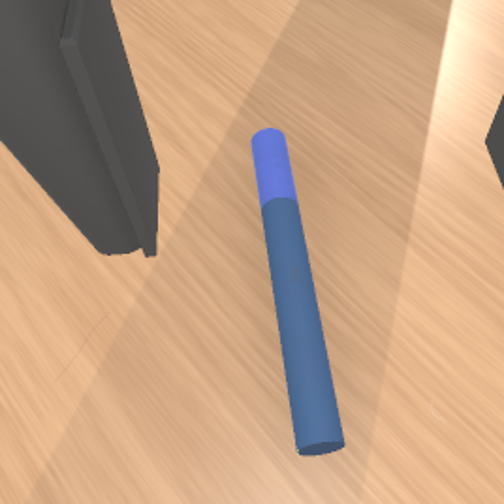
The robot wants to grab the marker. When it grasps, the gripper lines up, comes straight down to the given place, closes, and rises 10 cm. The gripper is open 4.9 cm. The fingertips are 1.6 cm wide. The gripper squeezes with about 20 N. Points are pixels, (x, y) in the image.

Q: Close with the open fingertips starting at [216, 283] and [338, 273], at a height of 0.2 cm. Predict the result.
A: It's held firmly, and lifts cleanly.
